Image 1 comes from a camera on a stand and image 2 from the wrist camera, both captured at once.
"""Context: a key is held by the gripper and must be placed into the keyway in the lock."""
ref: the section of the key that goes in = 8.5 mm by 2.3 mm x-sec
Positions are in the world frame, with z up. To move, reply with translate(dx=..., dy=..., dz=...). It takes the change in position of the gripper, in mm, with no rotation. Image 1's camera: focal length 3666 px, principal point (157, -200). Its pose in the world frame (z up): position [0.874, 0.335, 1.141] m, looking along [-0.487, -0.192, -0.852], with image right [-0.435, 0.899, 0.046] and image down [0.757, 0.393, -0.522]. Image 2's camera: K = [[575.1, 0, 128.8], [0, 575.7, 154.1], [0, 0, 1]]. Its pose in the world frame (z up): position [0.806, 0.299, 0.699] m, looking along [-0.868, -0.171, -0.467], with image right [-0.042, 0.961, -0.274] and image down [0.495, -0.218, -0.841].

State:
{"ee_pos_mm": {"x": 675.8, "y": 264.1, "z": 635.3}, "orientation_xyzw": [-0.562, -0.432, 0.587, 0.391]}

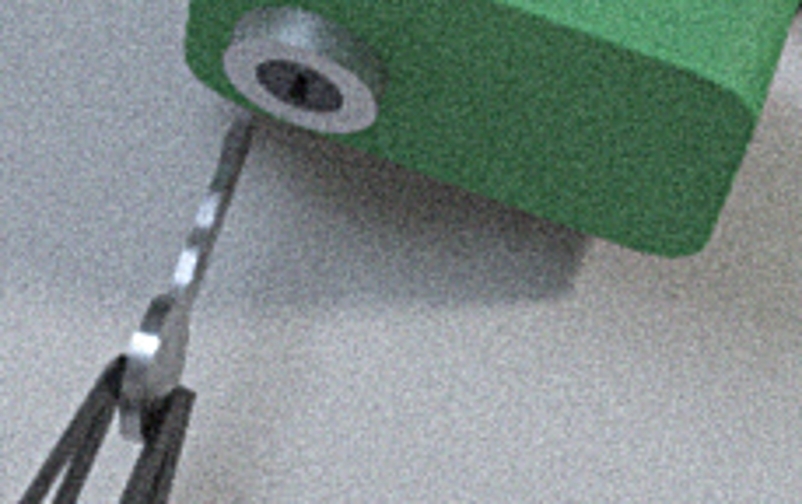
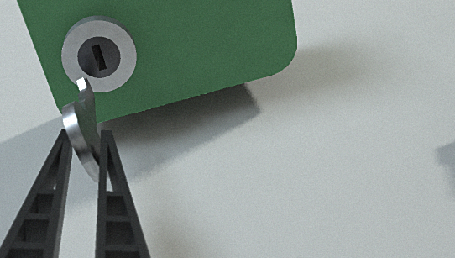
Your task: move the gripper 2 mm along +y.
translate(dx=0.0, dy=2.0, dz=0.0)
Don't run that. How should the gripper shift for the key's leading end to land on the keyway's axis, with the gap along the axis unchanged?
translate(dx=-0.5, dy=6.3, dz=5.1)
